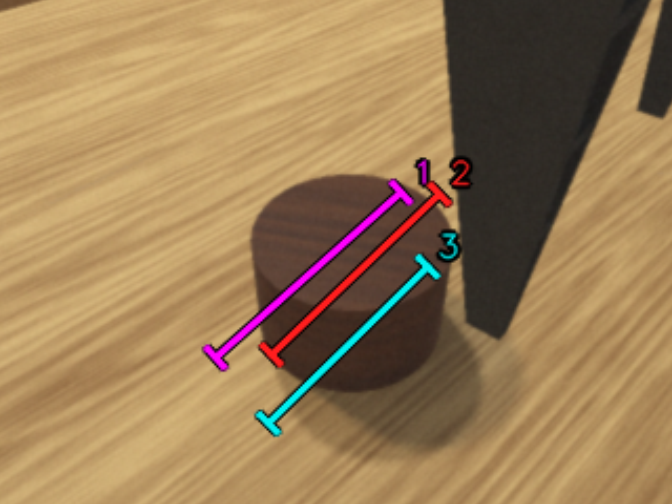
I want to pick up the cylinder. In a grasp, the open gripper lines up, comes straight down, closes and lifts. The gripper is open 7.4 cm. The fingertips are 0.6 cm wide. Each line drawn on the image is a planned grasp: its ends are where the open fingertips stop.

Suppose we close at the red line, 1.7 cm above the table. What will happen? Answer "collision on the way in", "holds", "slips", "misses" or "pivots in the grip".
holds
